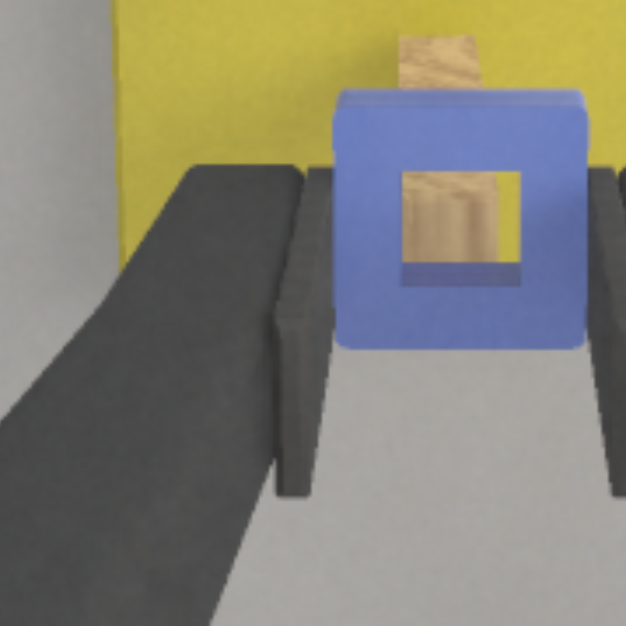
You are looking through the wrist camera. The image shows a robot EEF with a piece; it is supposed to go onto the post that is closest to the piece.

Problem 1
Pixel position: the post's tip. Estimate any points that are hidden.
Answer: (450,241)

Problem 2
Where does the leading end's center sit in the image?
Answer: (460,206)

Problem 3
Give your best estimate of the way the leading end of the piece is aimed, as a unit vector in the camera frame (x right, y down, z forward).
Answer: [0.00, -0.18, 0.98]

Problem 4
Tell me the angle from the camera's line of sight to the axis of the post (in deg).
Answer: 20

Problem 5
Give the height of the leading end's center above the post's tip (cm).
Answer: 0.16

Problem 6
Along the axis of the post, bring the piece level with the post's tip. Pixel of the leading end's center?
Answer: (460,198)

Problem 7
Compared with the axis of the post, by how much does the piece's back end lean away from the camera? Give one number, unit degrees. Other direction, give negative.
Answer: -1

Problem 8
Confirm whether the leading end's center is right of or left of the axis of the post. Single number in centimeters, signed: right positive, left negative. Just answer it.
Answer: 0.09

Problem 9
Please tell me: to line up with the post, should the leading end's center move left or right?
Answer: left

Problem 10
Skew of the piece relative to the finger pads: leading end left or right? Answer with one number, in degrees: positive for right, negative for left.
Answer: 0

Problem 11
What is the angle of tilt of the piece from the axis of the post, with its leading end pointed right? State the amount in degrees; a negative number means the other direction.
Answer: 2

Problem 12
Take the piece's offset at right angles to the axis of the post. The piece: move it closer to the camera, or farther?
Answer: Farther

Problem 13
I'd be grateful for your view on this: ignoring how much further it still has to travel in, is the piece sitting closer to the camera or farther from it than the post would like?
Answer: closer
